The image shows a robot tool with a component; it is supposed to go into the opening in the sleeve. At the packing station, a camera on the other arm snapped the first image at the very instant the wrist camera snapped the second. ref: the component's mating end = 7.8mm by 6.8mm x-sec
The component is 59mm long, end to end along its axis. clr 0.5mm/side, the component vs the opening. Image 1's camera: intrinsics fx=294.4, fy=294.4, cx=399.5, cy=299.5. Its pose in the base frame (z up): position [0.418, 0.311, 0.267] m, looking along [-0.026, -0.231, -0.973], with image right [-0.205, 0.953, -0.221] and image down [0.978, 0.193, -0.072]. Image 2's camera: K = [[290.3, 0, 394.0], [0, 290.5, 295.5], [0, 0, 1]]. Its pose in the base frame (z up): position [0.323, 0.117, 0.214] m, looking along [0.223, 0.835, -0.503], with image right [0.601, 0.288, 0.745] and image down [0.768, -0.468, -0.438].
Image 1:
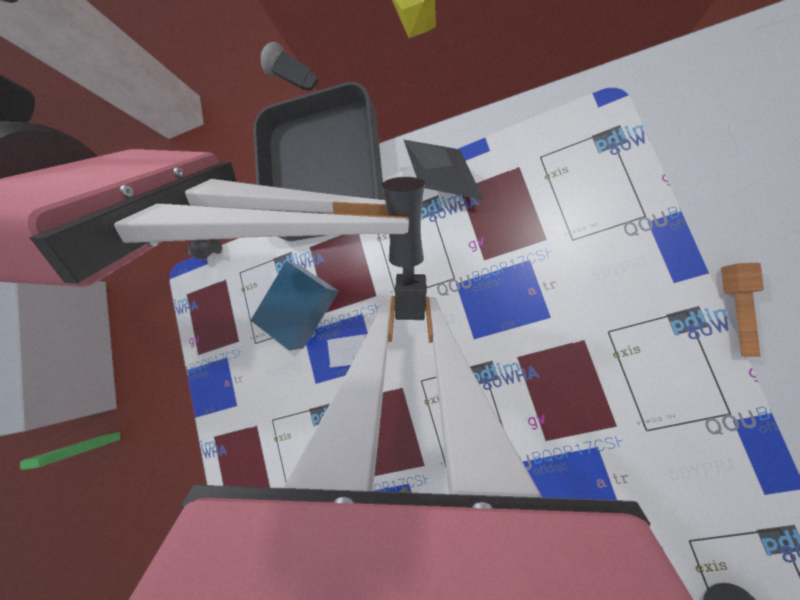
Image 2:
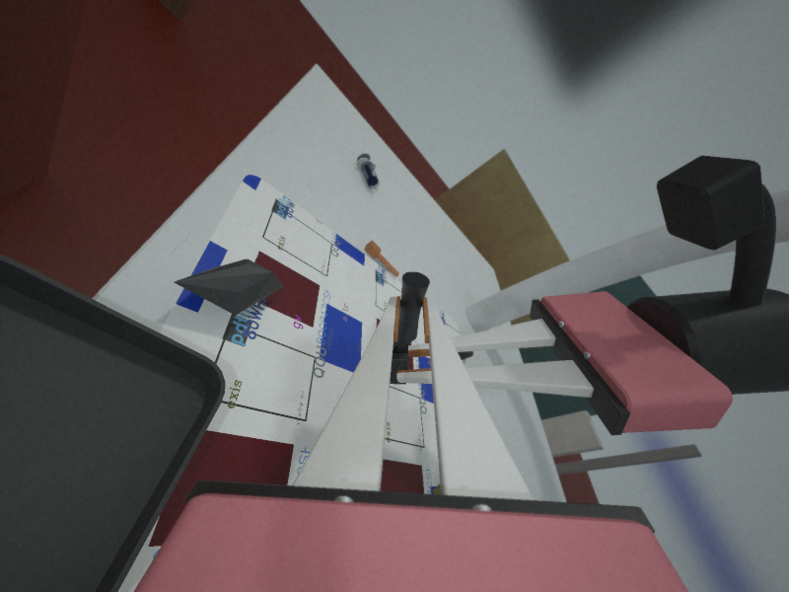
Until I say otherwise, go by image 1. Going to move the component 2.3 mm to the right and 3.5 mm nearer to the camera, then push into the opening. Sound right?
Not yet. That move goes the wrong way. Tilt the component's rear end 3 degrees to the right and 5 degrees further from the camera, pivoting on its leading end. Shift the component 2.3 mm to the right and 3.5 mm further from the camera. Then guide it straight in.
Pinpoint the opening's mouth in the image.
[411, 281]
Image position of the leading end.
[407, 281]
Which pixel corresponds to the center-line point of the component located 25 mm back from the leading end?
[405, 246]
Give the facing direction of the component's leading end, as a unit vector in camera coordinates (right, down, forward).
[0.05, 0.72, 0.69]
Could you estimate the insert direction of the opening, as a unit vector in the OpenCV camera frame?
[-0.01, 0.78, 0.63]
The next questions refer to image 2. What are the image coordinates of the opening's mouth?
[396, 350]
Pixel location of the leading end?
[401, 350]
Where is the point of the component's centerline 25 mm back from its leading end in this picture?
[407, 323]
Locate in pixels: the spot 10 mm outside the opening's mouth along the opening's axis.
[397, 339]
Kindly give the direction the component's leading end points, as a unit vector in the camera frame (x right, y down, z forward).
[-0.14, 0.83, 0.54]
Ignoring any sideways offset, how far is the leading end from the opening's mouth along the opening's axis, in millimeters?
2.2 mm
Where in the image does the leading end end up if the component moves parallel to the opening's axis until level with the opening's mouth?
[401, 352]
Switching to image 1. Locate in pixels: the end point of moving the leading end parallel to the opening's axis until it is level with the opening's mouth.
[407, 284]
